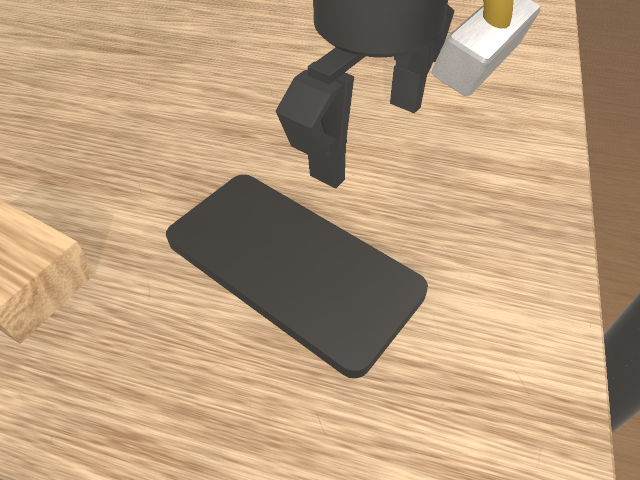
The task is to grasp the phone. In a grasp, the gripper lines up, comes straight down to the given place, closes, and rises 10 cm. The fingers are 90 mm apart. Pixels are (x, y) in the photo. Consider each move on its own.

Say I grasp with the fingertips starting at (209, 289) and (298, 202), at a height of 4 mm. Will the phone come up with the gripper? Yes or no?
Yes

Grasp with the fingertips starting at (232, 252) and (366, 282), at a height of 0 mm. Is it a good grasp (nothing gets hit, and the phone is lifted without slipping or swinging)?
No

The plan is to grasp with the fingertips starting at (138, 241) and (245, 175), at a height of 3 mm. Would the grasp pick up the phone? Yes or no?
No

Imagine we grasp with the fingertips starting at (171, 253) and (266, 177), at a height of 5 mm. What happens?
It's held firmly, and lifts cleanly.

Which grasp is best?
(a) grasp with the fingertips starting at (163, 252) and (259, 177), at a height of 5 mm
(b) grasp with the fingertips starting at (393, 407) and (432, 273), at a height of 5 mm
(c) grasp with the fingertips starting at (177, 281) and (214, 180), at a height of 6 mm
(a)

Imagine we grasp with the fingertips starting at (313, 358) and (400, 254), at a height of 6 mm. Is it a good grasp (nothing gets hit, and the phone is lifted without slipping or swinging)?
Yes

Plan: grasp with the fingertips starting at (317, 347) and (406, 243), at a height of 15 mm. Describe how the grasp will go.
The fingers miss it, and close on air.

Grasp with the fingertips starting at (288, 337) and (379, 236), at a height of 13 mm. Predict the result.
The fingers miss it, and close on air.

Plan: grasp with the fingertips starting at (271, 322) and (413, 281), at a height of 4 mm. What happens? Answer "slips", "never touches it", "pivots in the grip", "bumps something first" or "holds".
bumps something first

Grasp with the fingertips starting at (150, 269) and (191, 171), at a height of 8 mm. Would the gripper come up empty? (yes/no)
yes
